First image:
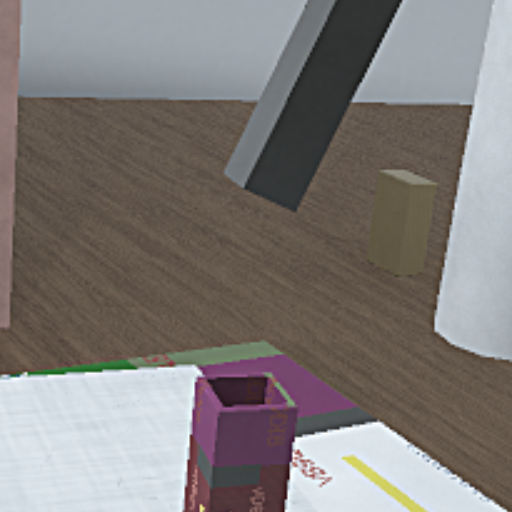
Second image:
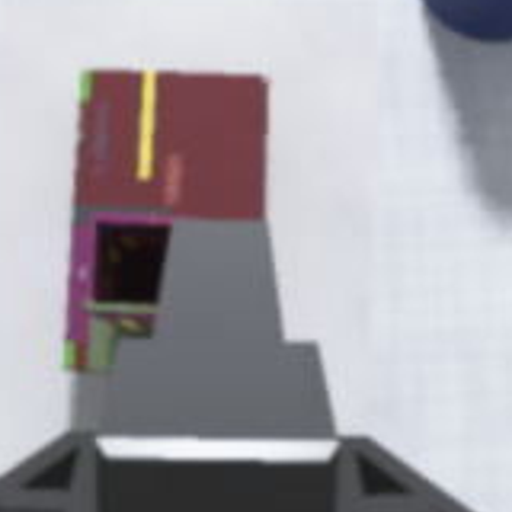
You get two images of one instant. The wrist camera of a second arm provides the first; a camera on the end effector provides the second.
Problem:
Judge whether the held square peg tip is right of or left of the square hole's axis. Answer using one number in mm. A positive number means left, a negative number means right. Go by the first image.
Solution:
+2.1

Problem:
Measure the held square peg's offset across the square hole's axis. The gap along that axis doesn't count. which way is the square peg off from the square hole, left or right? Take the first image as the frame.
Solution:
left

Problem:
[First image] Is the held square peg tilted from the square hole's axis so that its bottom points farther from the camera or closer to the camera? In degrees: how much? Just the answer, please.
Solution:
closer, 9.5°

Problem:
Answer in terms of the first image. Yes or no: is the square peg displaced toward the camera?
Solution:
No

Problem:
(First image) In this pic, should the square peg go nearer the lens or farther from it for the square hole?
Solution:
Nearer

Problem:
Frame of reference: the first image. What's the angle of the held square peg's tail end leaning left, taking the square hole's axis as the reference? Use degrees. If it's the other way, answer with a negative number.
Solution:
-19.8

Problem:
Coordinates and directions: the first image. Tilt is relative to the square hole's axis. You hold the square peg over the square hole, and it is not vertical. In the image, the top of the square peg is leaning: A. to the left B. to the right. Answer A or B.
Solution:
B

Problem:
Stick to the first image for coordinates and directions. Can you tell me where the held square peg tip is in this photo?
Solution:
(259, 192)

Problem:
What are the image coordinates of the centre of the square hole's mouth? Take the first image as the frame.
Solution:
(246, 390)

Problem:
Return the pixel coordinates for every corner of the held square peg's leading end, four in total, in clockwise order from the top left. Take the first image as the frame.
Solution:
(223, 173), (274, 196), (295, 212), (243, 188)

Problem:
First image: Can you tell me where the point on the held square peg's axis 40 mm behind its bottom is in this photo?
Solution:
(340, 29)

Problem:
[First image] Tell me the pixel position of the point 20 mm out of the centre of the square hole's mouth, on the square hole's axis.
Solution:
(256, 306)

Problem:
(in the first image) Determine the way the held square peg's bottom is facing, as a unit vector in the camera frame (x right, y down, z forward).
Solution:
[-0.46, 0.88, 0.12]

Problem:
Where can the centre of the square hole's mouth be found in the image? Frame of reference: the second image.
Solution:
(134, 263)

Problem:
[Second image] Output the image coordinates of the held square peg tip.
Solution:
(220, 266)

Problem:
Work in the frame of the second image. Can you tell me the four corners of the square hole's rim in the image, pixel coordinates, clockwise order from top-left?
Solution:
(96, 221), (178, 224), (174, 306), (91, 302)

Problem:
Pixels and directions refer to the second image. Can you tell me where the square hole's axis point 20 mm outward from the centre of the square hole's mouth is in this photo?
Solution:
(123, 251)

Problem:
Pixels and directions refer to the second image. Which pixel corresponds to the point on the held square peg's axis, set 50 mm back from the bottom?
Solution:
(218, 397)

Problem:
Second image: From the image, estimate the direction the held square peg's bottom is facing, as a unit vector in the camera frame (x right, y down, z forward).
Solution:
[0.00, -0.17, 0.99]

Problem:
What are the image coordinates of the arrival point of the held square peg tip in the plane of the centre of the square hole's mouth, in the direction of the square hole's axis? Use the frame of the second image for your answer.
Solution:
(225, 288)

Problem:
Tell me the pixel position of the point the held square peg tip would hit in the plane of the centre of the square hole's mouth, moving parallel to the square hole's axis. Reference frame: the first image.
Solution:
(240, 360)

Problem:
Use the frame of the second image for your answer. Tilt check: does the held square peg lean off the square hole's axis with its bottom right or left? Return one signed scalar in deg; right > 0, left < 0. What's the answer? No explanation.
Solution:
-0.9
